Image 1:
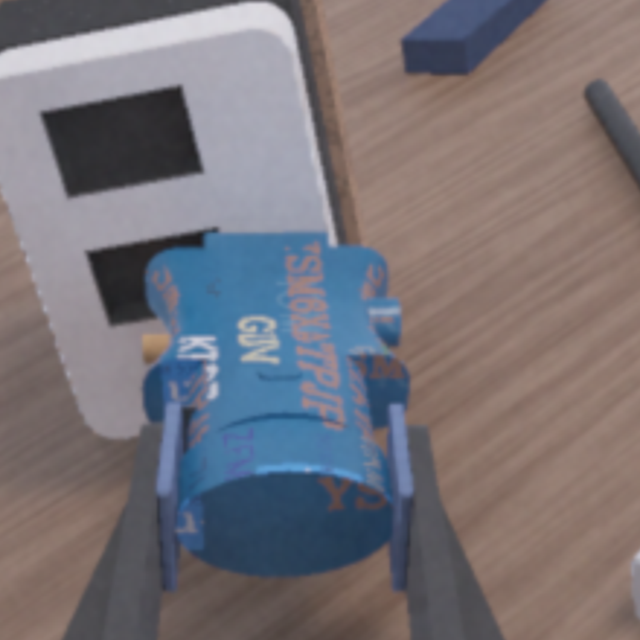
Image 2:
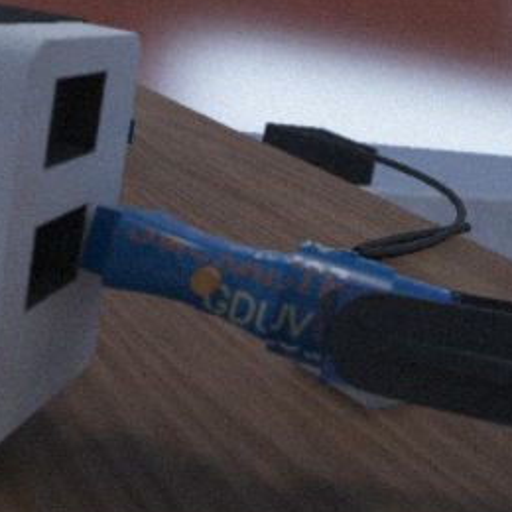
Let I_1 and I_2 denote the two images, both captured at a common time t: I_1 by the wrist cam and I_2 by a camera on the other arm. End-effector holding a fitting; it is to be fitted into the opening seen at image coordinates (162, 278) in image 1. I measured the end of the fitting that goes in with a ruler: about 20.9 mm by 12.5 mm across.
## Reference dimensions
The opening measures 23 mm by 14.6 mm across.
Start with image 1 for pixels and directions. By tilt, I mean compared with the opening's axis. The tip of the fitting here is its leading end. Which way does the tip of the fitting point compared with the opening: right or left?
Left

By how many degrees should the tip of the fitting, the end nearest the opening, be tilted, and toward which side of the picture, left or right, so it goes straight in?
4° to the right

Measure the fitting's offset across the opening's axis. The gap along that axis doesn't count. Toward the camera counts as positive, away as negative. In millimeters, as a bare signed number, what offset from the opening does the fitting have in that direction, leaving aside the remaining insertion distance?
6.1

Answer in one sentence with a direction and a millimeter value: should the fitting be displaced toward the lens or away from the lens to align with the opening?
It should be displaced 6.1 mm away from the lens.

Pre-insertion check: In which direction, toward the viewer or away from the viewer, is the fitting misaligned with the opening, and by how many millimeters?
Toward the viewer, 6.1 mm

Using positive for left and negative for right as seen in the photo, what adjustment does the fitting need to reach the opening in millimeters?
+17.6 mm

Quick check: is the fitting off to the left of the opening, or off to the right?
It's off to the right.

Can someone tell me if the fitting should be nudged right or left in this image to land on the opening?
It should be nudged left.

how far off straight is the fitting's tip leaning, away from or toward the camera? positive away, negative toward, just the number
-5°

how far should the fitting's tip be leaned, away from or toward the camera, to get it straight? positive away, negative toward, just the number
+5°

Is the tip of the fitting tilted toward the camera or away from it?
toward

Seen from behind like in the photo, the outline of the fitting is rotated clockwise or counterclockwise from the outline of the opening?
clockwise
